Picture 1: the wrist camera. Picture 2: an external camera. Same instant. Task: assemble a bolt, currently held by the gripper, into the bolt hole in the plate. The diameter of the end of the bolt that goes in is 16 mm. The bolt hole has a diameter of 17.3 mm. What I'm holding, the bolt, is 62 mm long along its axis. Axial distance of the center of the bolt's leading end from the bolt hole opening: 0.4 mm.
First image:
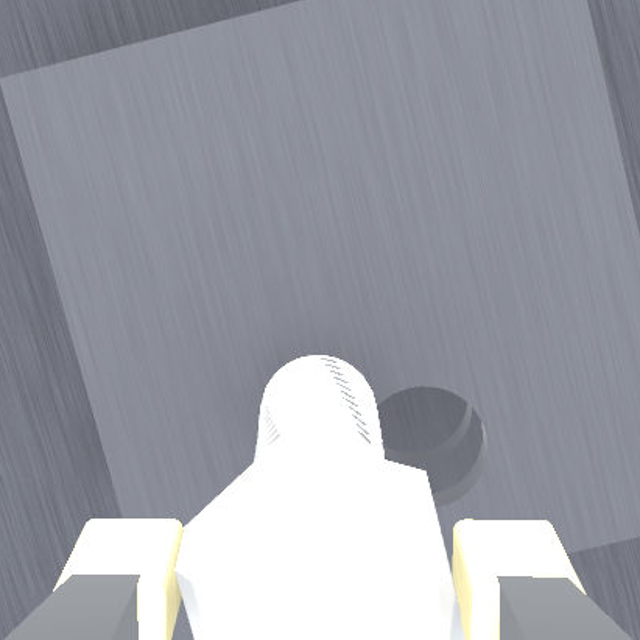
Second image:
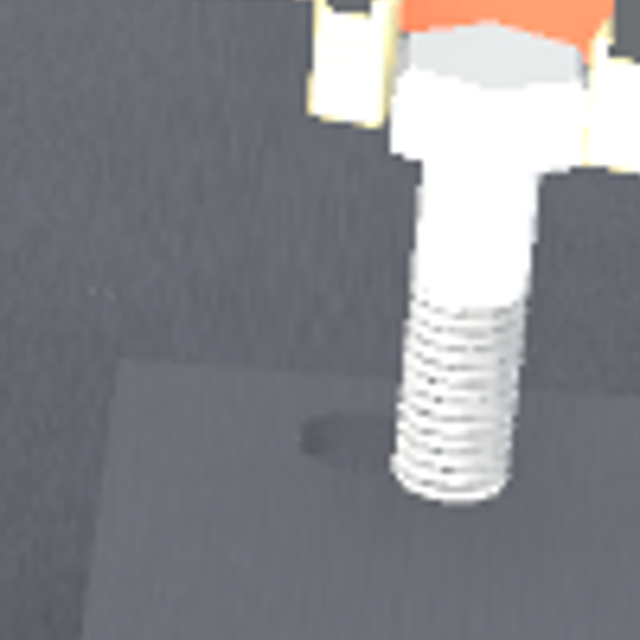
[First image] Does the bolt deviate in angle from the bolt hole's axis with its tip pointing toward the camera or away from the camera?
toward

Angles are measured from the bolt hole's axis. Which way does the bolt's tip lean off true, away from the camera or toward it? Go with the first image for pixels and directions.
Toward

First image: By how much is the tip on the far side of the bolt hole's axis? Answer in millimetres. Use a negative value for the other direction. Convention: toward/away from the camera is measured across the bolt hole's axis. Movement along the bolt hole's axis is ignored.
-7.5

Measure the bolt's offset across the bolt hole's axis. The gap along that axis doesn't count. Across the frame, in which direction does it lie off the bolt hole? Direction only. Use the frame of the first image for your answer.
left

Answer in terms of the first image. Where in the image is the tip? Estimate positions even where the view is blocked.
x=317, y=408

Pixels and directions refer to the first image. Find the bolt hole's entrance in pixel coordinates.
x=423, y=448

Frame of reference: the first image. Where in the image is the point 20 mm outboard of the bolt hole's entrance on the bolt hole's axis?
x=436, y=498

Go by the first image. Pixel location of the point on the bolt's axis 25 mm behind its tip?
x=319, y=475

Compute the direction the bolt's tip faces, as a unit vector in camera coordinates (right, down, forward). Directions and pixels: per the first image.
[0.02, -0.18, 0.98]

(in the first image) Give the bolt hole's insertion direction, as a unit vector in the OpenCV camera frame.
[0.02, -0.15, 0.99]

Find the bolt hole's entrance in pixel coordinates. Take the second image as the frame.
x=358, y=441

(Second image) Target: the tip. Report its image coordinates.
x=450, y=477

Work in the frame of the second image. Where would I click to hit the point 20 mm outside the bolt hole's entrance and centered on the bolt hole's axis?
x=369, y=313

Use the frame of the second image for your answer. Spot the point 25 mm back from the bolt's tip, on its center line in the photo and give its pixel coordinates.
x=466, y=311

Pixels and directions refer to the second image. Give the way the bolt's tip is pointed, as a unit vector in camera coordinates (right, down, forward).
[-0.05, 0.90, 0.42]

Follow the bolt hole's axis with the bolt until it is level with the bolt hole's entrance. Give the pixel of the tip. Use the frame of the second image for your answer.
x=449, y=480

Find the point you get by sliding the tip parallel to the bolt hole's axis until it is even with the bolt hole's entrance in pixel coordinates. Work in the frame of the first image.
x=317, y=408
